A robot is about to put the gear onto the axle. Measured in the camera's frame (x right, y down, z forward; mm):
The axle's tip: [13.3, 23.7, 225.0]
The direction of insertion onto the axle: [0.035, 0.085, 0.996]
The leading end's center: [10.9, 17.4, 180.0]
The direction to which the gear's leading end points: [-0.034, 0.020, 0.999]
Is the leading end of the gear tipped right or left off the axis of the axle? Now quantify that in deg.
4.0 deg left

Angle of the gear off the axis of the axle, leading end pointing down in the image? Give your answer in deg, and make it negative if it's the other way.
-3.7

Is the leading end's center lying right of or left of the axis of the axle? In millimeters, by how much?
0.8 mm left

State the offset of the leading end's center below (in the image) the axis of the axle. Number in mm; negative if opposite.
-2.5
